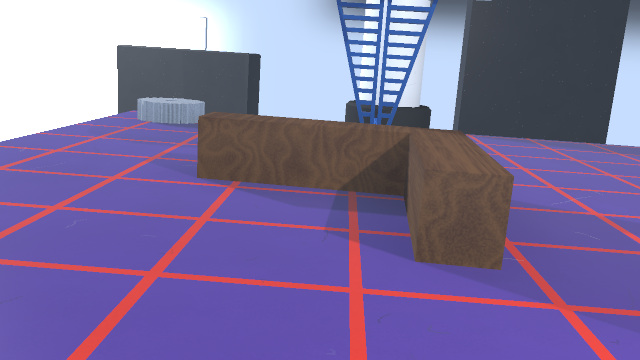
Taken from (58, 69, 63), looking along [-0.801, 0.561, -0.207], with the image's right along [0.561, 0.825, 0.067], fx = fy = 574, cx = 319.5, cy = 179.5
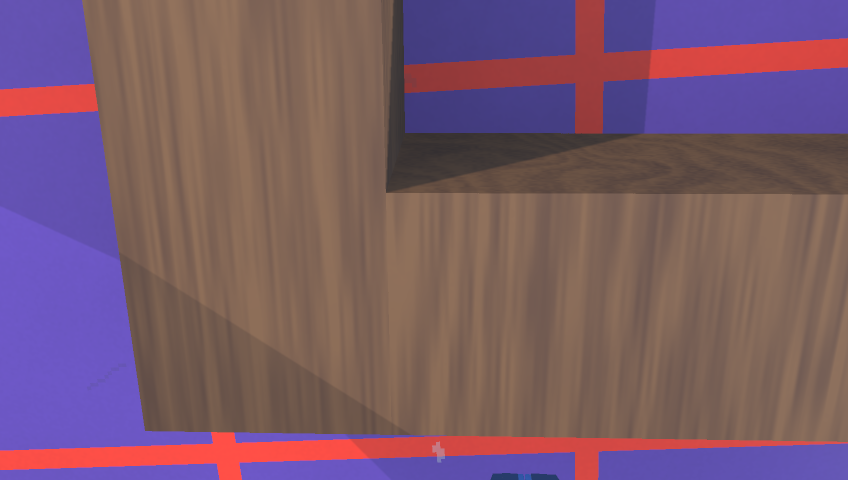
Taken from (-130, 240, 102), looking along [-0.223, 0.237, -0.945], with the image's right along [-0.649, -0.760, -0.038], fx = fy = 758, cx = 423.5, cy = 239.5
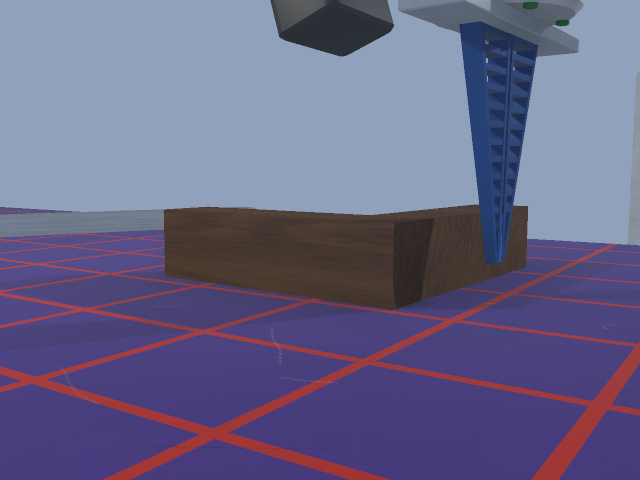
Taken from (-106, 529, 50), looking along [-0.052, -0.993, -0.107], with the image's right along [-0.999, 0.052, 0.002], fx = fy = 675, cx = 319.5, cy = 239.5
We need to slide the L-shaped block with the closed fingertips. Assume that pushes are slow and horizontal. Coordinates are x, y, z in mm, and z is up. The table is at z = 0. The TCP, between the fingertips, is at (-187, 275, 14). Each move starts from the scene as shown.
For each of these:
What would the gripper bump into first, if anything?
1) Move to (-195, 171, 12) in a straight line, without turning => The L-shaped block
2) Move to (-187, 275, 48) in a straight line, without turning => Nothing
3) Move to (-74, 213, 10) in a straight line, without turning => The L-shaped block
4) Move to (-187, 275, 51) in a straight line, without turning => Nothing
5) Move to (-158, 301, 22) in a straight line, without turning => Nothing
